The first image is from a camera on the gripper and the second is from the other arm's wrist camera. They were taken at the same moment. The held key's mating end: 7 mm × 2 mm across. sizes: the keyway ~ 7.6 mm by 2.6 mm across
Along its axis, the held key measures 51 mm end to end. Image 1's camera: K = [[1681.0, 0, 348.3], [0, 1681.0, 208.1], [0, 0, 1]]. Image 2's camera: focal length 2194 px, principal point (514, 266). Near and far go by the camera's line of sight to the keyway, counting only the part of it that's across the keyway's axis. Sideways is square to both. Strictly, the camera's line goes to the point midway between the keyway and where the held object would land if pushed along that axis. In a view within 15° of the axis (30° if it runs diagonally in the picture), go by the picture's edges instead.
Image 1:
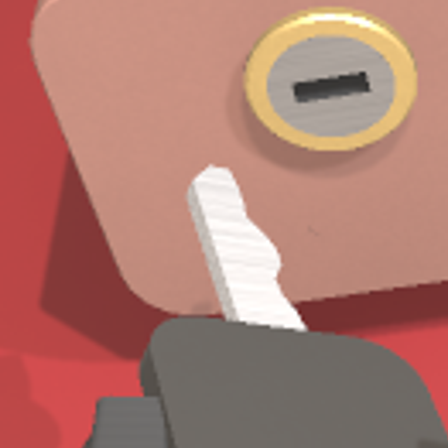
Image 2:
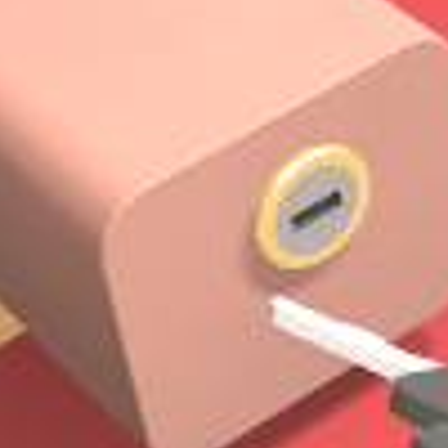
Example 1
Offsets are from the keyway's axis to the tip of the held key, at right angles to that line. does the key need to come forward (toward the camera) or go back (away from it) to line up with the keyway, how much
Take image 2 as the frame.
back, 3 mm
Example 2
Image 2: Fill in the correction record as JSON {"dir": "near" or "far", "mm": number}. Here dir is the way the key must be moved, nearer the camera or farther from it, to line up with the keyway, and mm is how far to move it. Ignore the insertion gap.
{"dir": "far", "mm": 3}
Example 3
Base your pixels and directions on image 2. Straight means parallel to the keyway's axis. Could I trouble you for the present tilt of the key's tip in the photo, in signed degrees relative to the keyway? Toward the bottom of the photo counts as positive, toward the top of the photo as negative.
+13°
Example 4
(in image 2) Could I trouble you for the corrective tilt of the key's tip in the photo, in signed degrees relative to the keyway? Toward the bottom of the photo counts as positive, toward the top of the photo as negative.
-13°
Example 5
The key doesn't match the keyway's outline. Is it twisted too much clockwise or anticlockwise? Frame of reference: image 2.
clockwise
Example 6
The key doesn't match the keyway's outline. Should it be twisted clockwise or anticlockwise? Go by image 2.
anticlockwise
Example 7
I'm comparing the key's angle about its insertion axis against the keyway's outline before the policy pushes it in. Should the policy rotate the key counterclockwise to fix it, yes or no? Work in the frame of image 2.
Yes.
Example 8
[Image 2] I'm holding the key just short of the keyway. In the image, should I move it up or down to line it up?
up
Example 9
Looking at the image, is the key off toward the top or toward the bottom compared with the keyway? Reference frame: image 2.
It's off toward the bottom of the image.
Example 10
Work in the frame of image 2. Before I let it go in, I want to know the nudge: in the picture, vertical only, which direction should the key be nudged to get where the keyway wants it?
Up
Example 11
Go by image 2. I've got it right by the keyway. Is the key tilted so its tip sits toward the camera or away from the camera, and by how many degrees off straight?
Tip toward the camera, 8°
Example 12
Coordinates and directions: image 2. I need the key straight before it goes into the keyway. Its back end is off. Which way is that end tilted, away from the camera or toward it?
Away from the camera.
